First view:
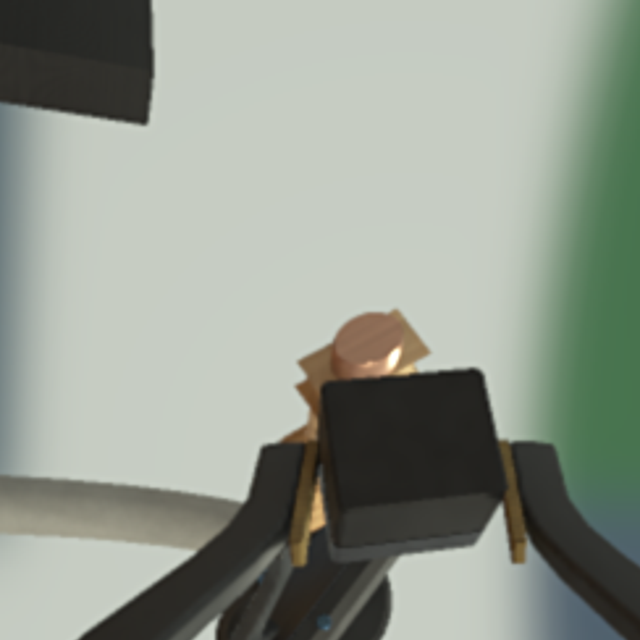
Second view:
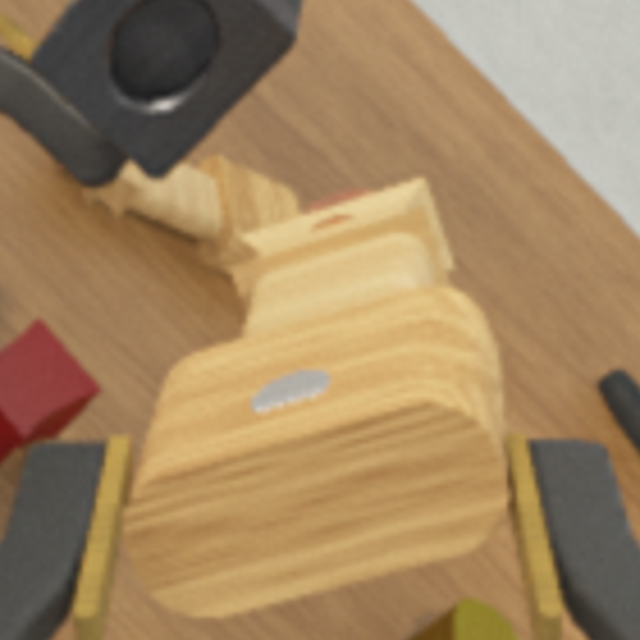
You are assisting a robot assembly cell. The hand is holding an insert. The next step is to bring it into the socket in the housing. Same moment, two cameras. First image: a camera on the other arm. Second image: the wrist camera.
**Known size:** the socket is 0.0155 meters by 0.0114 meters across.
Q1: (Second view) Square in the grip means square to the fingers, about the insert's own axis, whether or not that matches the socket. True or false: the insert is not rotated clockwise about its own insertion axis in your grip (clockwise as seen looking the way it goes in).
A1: True

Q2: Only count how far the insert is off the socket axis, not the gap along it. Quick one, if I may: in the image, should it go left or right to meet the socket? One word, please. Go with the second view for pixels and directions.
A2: left

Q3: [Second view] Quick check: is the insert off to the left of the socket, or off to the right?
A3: It's off to the right.

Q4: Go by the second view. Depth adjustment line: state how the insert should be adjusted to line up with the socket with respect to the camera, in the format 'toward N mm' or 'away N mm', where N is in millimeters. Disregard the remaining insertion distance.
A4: toward 17 mm

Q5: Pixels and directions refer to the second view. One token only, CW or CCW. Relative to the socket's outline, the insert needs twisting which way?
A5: CCW
